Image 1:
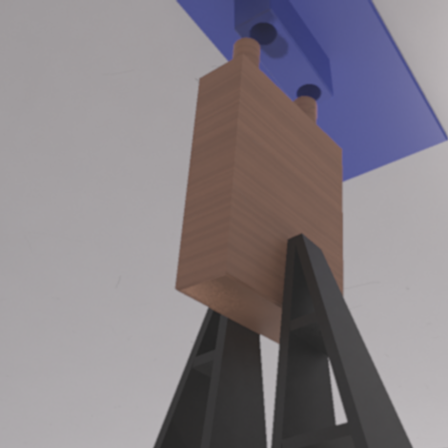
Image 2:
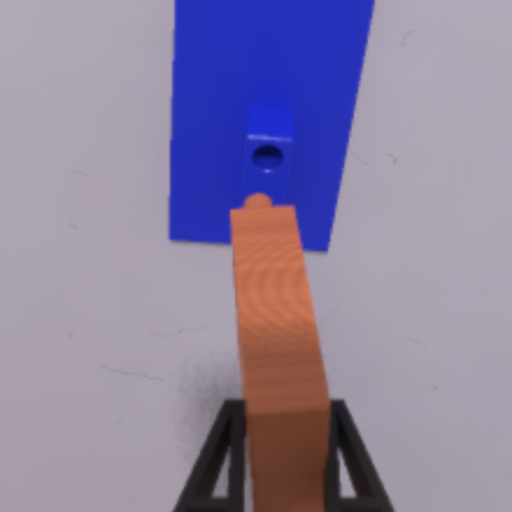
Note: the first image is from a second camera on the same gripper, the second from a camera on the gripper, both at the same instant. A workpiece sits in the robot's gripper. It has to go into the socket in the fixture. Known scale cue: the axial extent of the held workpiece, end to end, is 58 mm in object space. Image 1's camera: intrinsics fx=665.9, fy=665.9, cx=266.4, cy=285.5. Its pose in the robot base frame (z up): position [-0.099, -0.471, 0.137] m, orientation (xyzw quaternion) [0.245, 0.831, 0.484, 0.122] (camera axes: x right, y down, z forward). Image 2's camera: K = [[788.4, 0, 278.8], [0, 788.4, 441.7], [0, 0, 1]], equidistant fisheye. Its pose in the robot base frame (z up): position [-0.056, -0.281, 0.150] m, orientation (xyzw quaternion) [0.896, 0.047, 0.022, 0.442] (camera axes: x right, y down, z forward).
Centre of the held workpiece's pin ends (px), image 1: (277, 75)
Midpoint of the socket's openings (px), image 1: (287, 65)
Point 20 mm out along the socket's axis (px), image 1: (291, 130)
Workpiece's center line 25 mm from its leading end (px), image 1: (272, 169)
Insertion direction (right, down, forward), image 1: [-0.03, -0.86, 0.50]
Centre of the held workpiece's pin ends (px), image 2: (259, 245)
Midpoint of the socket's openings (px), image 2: (262, 200)
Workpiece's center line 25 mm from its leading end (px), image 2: (269, 331)
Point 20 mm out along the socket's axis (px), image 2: (260, 261)
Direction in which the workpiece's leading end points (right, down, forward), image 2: [-0.10, -0.79, 0.61]
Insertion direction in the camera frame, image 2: [0.00, -0.79, 0.61]
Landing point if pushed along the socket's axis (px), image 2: (259, 221)
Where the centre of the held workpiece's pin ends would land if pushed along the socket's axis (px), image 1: (275, 49)

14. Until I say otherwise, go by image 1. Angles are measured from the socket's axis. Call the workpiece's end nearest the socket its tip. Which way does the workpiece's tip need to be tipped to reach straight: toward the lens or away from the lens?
Away from the lens, by 3.2°.

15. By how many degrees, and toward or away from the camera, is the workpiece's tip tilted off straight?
3.2 degrees, toward the camera.

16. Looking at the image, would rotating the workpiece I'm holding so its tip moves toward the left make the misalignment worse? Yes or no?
No

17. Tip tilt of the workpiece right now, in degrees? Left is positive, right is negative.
-4.6°

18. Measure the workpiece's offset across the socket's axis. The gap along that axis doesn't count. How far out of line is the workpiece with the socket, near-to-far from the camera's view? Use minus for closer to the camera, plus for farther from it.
-5 mm

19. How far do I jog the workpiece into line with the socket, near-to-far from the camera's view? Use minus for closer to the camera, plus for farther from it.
+5 mm

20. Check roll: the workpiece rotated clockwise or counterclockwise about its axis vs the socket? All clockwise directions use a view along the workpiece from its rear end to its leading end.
Counterclockwise

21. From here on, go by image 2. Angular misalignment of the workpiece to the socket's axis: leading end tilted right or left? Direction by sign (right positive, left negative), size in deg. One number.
-5.6

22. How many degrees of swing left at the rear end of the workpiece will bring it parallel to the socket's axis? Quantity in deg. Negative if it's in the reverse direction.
+5.6
